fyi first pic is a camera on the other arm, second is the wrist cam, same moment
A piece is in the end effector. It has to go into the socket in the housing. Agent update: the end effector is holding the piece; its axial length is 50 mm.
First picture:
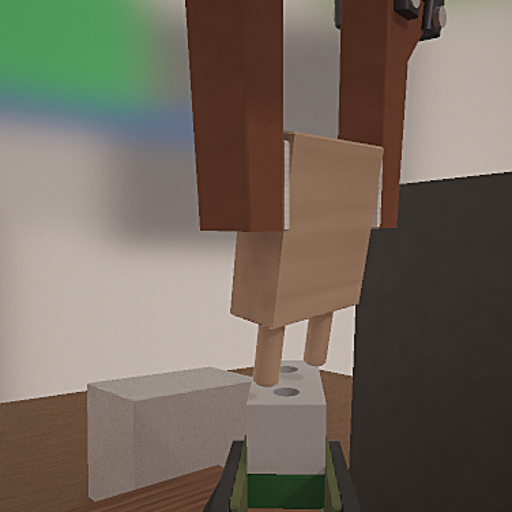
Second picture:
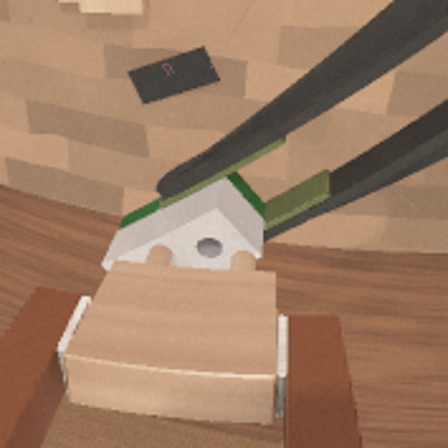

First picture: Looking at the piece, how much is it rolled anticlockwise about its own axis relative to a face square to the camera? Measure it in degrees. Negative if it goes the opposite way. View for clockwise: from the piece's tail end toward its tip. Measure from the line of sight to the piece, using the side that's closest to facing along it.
-34.4

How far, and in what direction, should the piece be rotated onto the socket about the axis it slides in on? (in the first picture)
37.3 degrees counterclockwise

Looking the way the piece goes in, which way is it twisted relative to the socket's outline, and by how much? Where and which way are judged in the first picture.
Clockwise, 37.3°
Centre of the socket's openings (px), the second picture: [178, 262]
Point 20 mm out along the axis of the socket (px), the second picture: [163, 316]
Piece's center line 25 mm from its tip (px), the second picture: [188, 314]
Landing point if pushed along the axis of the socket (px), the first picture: [291, 391]
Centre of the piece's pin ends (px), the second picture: [202, 256]

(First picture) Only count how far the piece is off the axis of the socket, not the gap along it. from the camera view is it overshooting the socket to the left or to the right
to the right

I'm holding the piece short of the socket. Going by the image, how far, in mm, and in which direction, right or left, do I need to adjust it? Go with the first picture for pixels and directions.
1 mm, left

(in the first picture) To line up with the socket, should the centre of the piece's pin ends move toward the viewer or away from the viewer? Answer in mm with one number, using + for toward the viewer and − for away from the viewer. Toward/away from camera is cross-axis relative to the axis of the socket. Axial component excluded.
-9

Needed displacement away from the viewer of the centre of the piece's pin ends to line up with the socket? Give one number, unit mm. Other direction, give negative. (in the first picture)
9
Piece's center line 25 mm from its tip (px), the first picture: [305, 263]
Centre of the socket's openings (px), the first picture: [286, 379]
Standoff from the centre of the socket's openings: 4 mm

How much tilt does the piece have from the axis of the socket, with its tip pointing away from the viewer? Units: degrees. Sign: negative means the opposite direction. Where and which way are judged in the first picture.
6.4

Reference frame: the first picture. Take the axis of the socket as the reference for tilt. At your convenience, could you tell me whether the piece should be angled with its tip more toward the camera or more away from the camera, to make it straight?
Toward
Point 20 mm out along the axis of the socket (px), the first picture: [286, 298]

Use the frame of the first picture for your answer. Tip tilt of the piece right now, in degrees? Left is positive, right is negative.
+6.3°

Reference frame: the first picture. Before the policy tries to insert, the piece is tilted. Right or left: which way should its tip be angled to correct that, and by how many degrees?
Right, 6.3 degrees
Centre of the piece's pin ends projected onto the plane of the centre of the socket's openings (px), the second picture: [204, 245]
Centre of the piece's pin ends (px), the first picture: [291, 372]
